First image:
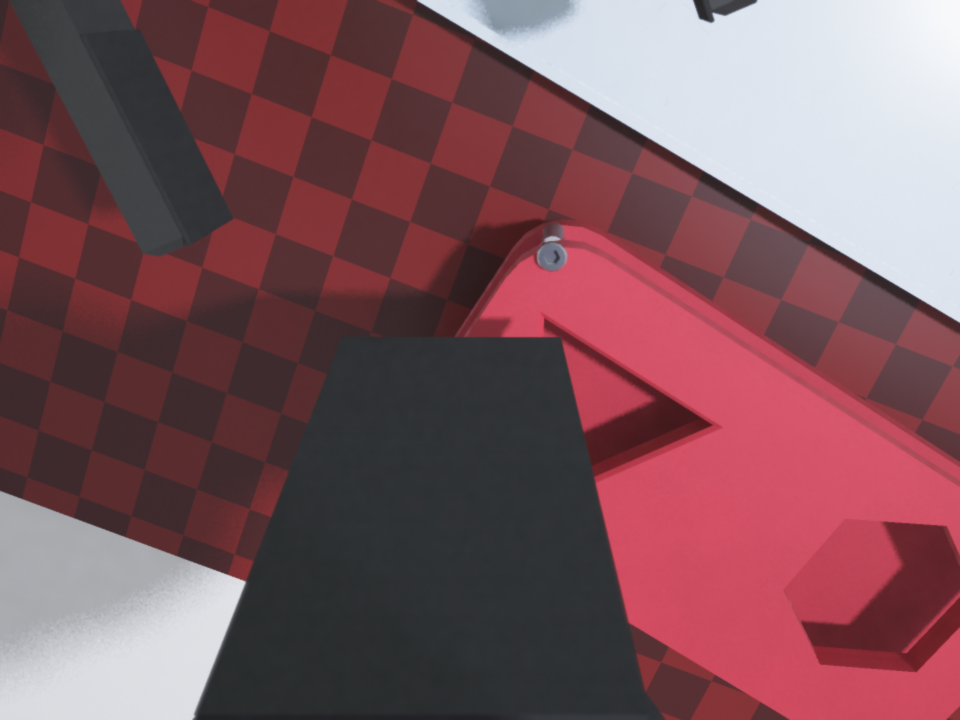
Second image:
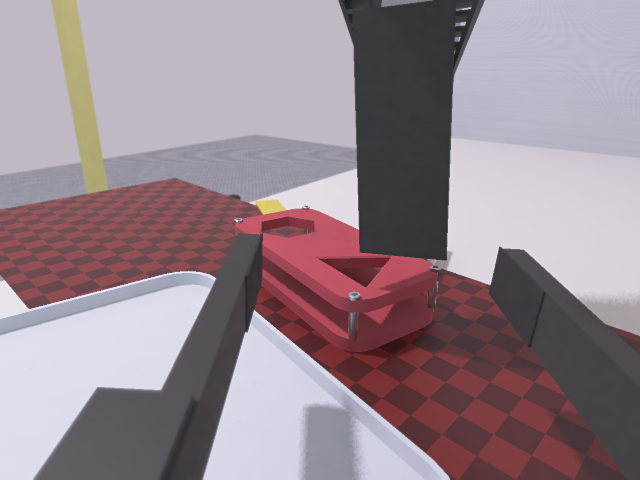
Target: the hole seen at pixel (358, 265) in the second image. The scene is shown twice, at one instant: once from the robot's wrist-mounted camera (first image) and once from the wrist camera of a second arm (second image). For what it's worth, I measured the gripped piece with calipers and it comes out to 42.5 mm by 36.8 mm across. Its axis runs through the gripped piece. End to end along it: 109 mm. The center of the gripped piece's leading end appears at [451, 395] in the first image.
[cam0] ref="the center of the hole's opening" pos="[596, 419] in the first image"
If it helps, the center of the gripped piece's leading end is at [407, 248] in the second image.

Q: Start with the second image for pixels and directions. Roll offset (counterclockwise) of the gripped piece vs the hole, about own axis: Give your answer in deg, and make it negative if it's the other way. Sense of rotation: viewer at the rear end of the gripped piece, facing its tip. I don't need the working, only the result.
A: 32
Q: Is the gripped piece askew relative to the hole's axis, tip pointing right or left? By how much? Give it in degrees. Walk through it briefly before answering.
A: Tip at [407, 248]
50 mm back along its center line: [407, 148]
If it were straight, that would be at [416, 148]
The difference has a component of 8.3 px left
At about 2.18 px/mm, that's 8.3 / 2.18 = 3.8 mm
Its rear end leans asin(3.8 / 50) = 4° that way, so its tip points right
Answer: 4° right
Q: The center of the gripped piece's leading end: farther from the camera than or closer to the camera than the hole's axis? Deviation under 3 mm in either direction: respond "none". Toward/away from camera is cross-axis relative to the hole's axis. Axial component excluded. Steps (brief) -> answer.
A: The second image: tip at [407, 248], hole at [358, 265]
The first image: tip at [451, 395], hole at [596, 419]
Let g be the gap along the axis, d the offset away from the second image's camera, and s the offset to the right in the second image
s ≈ 25.4 mm
In the second image it looks 10.1 mm out along the axis: 0.91 g + 0.42 d - 0.02 s = 10.1
In the first image it looks -6.4 mm out along the axis: 0.38 g + 0.92 d + 0.14 s = -6.4
Solving: g = 20.6 mm, d = -19.3 mm
Answer: Closer
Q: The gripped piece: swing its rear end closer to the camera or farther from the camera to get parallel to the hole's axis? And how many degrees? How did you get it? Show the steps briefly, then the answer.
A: If it were straight, the gripped piece would be seen about 68° from end-on
It's seen about 70° from end-on
Its rear end leans 70 - 68 = 2° farther from the camera, so its tip points closer to the camera
Answer: 2° closer
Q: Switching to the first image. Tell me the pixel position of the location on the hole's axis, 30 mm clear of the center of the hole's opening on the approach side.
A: [600, 478]
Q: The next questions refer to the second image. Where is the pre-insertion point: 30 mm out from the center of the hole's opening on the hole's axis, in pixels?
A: [360, 215]
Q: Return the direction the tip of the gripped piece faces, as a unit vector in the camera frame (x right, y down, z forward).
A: [0.06, 0.95, 0.32]
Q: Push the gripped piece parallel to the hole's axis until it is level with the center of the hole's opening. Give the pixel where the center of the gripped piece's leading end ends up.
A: [403, 284]
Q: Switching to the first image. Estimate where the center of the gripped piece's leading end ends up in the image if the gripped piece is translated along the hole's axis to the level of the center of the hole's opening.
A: [462, 361]
